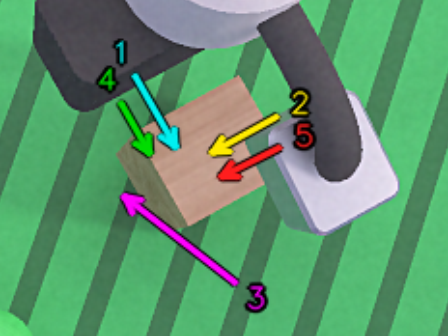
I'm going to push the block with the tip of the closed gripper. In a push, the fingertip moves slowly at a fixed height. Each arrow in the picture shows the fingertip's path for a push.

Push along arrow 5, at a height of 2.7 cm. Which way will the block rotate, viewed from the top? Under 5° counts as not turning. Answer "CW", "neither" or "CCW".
CW
